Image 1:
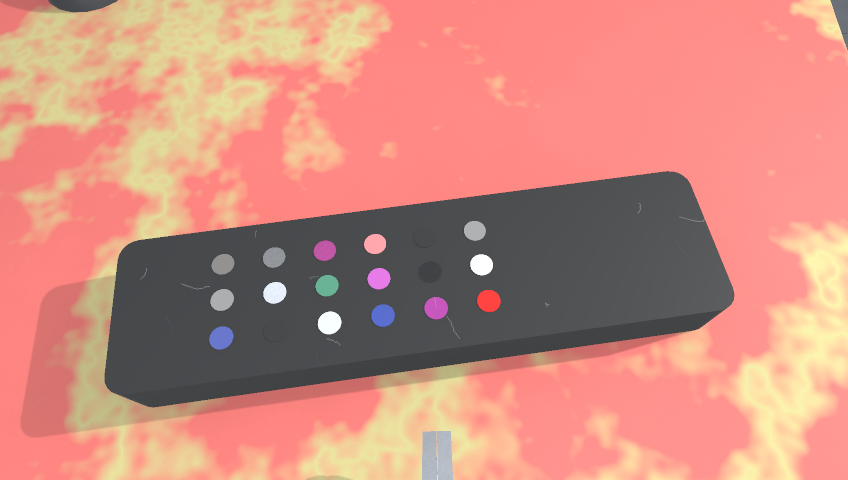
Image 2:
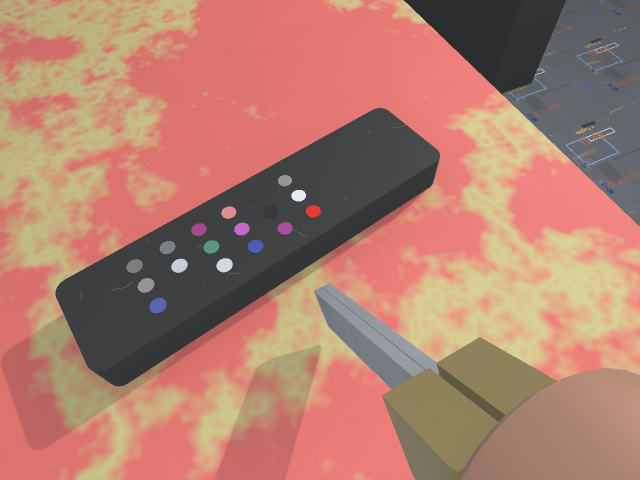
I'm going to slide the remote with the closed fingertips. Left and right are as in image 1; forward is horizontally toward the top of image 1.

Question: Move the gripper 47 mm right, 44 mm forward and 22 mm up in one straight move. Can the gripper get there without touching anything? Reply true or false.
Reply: true

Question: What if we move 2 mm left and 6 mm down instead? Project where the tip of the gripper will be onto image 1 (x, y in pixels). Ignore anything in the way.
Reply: [428, 456]
